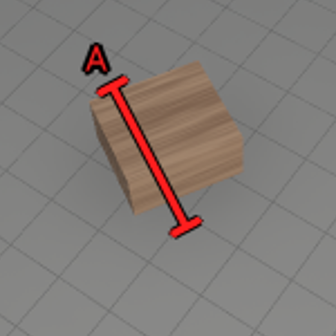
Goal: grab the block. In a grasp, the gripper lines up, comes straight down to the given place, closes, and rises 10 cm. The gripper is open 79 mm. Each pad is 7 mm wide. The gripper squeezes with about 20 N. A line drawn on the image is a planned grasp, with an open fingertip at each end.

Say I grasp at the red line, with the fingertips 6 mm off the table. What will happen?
It's held firmly, and lifts cleanly.
